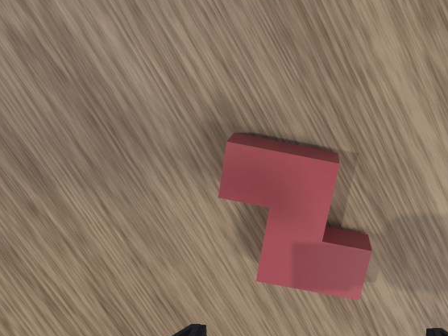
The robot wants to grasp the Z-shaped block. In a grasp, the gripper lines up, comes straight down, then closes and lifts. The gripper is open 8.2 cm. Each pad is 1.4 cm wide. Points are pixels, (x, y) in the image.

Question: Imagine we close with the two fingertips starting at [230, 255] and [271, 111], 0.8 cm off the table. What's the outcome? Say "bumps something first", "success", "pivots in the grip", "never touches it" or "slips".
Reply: success
